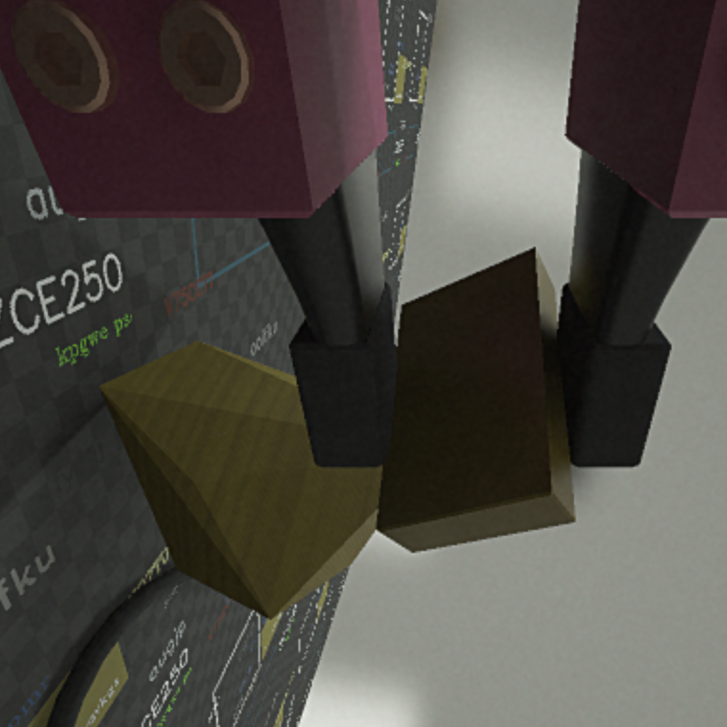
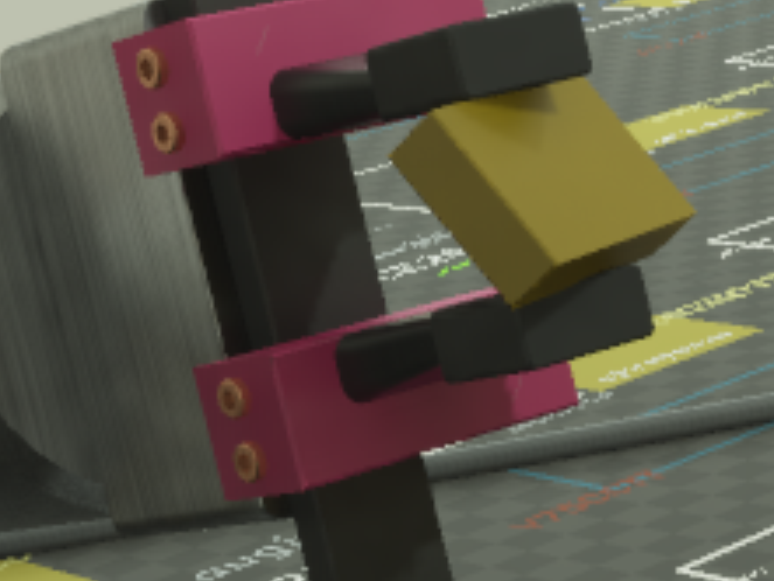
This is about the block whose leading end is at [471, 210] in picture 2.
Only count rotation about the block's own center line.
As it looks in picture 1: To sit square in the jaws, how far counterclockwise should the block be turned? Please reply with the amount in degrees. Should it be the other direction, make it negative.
-28
